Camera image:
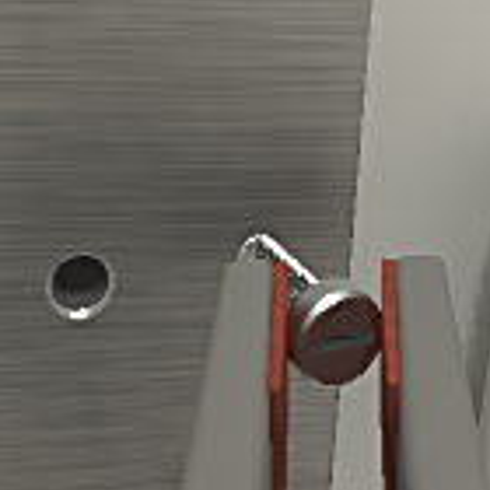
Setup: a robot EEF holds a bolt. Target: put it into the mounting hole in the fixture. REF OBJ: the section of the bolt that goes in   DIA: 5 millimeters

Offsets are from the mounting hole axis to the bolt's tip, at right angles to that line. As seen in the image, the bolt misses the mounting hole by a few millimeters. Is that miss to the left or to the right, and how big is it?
To the right, 19.0 mm

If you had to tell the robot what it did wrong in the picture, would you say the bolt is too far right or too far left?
I'd say it's too far right.

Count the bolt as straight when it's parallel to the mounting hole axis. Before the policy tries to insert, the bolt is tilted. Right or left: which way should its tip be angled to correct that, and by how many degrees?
Right, 13 degrees

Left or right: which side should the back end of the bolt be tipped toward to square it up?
Left
